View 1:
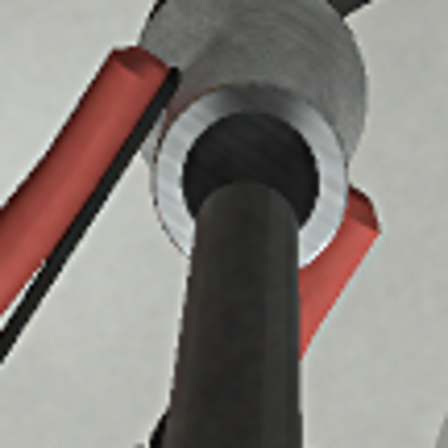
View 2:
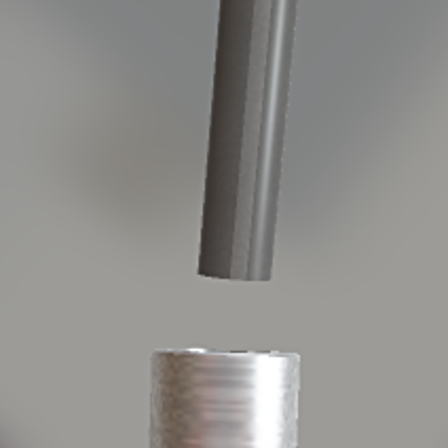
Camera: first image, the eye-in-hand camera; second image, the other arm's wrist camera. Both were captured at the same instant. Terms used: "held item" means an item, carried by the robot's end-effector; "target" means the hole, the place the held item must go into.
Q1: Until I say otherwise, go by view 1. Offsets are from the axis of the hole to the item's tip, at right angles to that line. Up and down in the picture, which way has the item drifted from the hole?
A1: Down

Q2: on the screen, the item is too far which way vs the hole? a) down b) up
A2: a

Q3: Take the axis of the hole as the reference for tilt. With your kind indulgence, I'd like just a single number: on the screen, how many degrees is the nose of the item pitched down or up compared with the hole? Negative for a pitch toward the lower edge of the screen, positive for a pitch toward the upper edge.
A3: +8.8°

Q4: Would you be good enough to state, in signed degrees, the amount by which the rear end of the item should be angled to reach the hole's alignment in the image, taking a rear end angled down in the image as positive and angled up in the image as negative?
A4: -8.8°

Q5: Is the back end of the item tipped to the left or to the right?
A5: left

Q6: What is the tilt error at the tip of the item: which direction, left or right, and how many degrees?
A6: Right, 1.9°
